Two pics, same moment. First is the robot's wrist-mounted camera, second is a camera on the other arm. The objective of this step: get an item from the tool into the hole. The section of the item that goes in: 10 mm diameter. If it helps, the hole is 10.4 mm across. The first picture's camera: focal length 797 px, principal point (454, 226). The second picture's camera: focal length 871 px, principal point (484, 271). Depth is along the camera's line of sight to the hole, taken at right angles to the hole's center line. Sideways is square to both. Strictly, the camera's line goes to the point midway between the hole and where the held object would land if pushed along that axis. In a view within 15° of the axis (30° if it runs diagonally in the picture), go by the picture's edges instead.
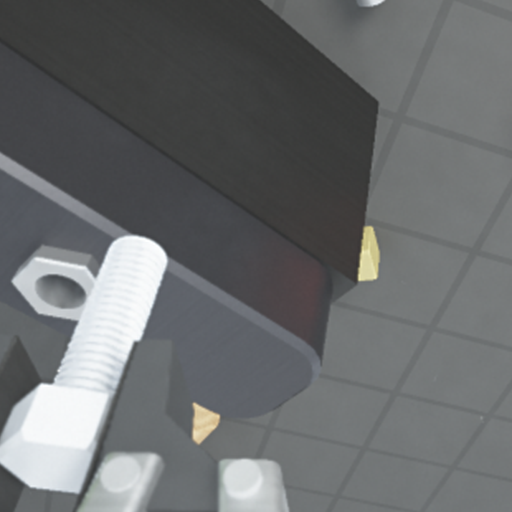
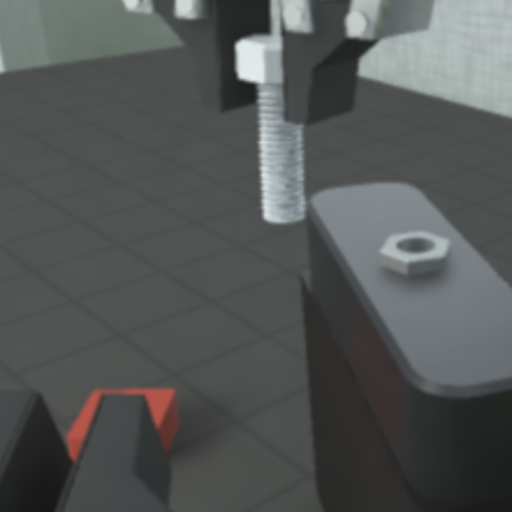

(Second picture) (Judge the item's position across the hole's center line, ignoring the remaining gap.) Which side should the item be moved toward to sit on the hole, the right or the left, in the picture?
right
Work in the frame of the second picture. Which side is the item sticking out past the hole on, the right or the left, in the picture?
left
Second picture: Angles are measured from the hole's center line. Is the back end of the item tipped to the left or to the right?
right
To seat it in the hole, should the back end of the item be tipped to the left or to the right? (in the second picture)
left
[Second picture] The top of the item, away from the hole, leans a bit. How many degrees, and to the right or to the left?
2° to the right
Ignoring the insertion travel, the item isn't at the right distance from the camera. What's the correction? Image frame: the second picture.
Move it farther from the camera.
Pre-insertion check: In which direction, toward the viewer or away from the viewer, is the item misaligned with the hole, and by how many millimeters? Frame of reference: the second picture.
Toward the viewer, 6.0 mm
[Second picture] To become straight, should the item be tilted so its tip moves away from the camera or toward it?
It should be tilted so its tip moves away from the camera.
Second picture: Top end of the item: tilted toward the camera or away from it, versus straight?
Away
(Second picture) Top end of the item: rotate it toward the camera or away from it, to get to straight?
Toward
